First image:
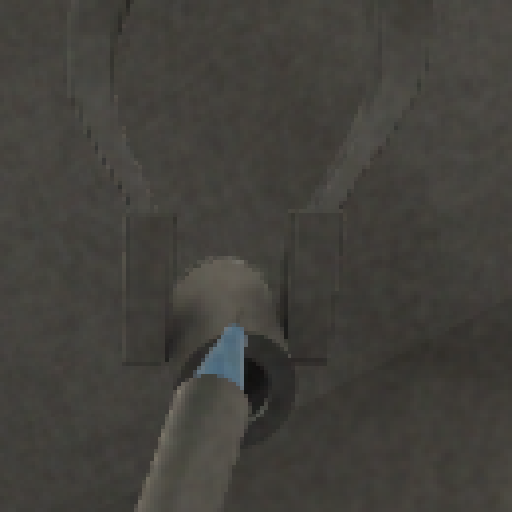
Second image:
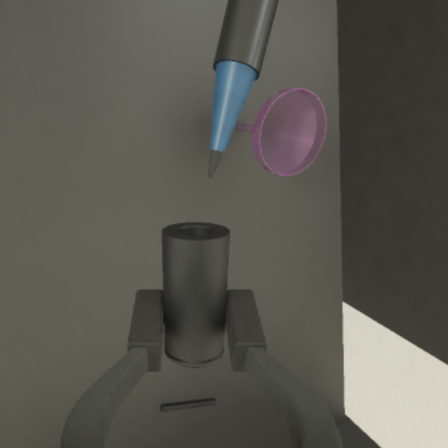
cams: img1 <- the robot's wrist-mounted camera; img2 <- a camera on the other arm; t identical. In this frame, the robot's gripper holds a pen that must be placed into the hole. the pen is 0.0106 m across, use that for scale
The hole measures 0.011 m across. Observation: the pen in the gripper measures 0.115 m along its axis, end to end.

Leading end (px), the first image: [241, 312]
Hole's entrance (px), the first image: [235, 392]
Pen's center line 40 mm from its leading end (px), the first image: [186, 486]
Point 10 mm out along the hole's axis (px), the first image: [240, 416]
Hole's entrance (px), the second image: [195, 230]
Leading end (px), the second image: [210, 177]
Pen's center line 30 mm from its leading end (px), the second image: [243, 38]
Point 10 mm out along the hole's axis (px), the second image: [196, 196]
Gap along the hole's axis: 17.7 mm
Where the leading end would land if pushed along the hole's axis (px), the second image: [208, 250]
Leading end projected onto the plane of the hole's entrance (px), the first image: [231, 275]

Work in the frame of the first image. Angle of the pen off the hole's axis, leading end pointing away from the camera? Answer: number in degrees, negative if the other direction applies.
-9.4

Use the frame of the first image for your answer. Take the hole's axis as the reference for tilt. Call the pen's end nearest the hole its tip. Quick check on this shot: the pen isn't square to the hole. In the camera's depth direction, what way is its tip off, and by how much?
Toward the camera, 9.4°

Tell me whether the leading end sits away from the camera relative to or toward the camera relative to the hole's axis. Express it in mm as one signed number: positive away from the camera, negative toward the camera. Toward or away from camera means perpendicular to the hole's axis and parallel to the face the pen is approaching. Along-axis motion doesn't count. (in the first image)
-18.5

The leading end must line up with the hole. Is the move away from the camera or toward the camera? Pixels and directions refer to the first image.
Away

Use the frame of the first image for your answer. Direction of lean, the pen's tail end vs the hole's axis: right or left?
Left

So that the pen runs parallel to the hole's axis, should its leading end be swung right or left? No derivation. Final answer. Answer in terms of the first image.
Left
